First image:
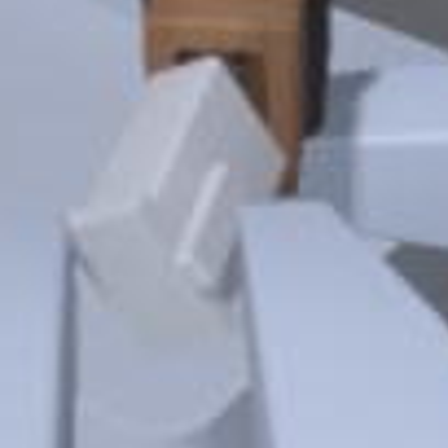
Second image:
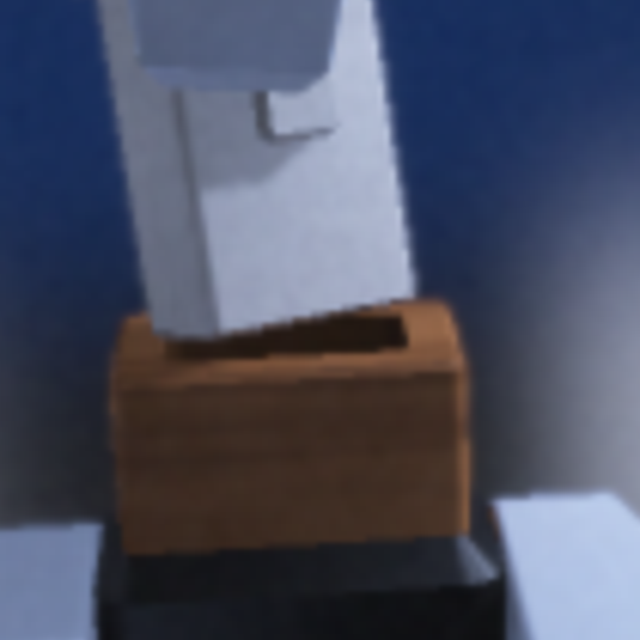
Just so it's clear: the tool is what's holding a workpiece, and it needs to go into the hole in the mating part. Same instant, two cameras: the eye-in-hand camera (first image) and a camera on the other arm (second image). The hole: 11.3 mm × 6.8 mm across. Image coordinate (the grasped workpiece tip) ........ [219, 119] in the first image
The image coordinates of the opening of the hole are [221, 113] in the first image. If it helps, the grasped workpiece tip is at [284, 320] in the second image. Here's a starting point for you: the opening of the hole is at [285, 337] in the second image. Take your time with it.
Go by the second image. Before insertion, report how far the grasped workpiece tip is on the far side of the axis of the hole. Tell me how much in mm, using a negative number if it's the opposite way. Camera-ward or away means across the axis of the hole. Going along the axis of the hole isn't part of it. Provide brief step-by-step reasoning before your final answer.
The second image: tip at [284, 320], hole at [285, 337]
The first image: tip at [219, 119], hole at [221, 113]
Let g be the gap along the axis, d the offset away from the second image's camera, and s the offset to the right in the second image
s ≈ 0.0 mm
In the second image it looks 0.8 mm out along the axis: 0.96 g + 0.27 d = 0.8
In the first image it looks -0.1 mm across the axis (right is positive): -0.99 d - 0.16 s = -0.1
Solving: g = 0.8 mm, d = 0.1 mm
Answer: 0.1
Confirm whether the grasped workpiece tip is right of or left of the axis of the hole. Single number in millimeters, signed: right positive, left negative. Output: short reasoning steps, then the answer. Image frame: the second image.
Tip at [284, 320], hole at [285, 337]
Gap along the axis ≈ 0.8 mm
Pushed straight in, it lands at [285, 336]
Its miss has a component of 0.1 px left
Scale that way ≈ 21.39 px/mm
Offset = 0.1 / 21.39 = 0.0 mm
Answer: 0.0
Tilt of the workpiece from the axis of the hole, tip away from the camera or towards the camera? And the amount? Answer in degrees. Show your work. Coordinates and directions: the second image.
If it were straight, the workpiece would be seen about 75° from end-on
It's seen about 85° from end-on
Its rear end leans 85 - 75 = 10° away from the camera, so its tip points towards the camera
Answer: 10 degrees towards
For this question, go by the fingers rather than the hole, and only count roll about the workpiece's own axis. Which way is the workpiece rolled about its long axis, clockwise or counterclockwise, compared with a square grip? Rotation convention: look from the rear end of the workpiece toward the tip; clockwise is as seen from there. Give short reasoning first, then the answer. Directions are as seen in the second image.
Across its tip, its midline runs from [180, 340] to [384, 301]
Square in the fingers, that would run from [168, 336] to [400, 303]
So it's rolled about 31° counterclockwise
Answer: Counterclockwise
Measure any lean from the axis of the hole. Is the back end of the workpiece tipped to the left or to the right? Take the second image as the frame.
left
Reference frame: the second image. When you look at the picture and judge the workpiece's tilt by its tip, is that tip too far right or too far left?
The tip is too far right.
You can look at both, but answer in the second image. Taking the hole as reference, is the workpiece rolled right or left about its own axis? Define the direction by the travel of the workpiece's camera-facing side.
Right
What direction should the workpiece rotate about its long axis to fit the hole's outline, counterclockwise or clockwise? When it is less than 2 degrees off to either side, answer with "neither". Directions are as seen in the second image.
Clockwise
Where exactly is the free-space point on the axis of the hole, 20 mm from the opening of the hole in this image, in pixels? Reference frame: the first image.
[192, 282]
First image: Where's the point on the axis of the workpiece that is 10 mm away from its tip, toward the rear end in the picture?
[180, 207]
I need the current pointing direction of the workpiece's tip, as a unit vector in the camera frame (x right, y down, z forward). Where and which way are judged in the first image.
[0.23, -0.67, 0.71]
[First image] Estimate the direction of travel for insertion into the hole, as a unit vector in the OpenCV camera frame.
[0.04, -0.61, 0.79]
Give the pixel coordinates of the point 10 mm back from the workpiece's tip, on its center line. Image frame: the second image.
[251, 106]
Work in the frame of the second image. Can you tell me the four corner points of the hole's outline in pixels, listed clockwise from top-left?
[166, 324], [402, 312], [410, 350], [162, 363]
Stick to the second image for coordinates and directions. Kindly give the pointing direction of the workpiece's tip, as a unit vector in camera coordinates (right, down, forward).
[0.14, 0.98, 0.16]
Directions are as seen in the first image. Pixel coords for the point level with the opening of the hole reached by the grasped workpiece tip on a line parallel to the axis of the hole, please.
[220, 113]
